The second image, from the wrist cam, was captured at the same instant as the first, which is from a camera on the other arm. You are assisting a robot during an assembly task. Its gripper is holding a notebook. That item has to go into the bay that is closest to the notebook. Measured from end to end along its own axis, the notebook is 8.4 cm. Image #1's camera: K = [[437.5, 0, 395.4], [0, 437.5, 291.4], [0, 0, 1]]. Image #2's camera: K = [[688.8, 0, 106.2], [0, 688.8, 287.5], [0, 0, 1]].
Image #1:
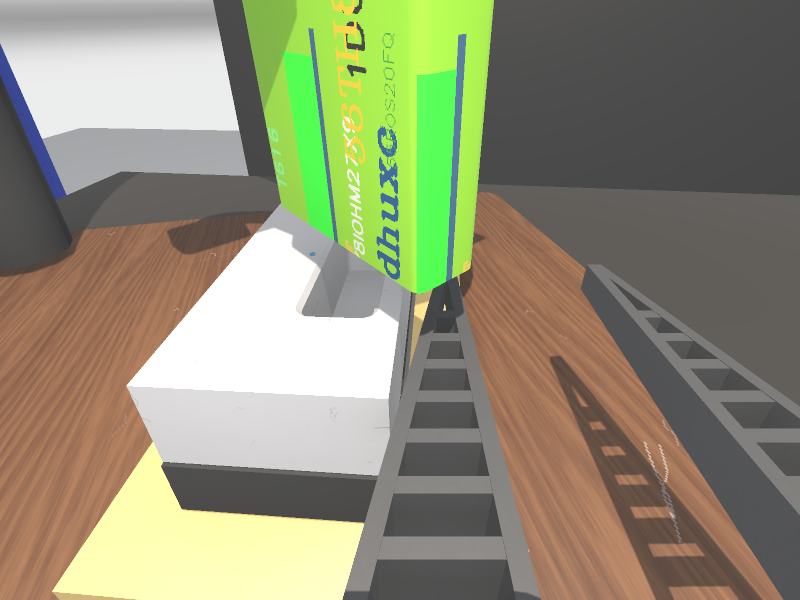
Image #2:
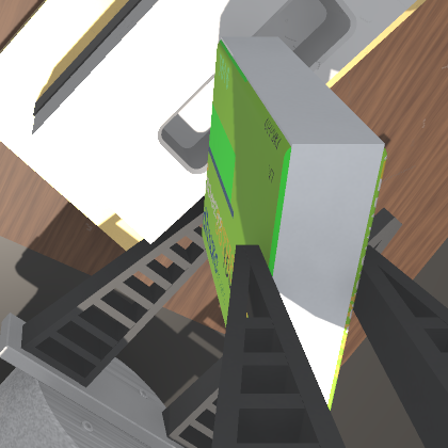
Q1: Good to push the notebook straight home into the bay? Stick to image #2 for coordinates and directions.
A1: No. Tilt the notebook's rear end 2° to the right and 2° toward the top of the picture, pivoting on its leading end. Twist it 44° clockwise, as seen from its rear end. Shift the notebook 6.5 mm to the right and 15.2 mm toward the top of the picture. Then slide it straight in.
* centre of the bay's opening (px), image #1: (355, 255)
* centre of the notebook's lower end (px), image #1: (363, 231)
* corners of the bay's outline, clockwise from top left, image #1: (344, 215), (394, 216), (371, 315), (297, 312)
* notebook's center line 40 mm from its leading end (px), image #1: (350, 61)
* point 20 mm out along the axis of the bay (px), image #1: (350, 194)
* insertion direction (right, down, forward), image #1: [0.02, 0.85, 0.53]
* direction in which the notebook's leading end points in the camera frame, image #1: [0.03, 0.81, 0.58]
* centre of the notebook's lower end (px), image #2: (238, 146)
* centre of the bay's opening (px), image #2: (253, 82)
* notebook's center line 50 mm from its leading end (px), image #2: (273, 221)
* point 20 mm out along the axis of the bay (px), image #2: (270, 98)
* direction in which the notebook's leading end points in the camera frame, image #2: [0.00, -0.52, 0.85]
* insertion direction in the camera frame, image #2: [-0.04, -0.49, 0.87]
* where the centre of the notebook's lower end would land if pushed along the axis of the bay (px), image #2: (228, 131)
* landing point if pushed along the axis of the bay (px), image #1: (367, 281)
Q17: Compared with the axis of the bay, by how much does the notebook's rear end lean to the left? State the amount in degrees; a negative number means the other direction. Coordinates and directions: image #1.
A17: 1
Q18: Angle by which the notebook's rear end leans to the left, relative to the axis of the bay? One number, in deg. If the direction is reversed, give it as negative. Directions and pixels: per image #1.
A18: 1
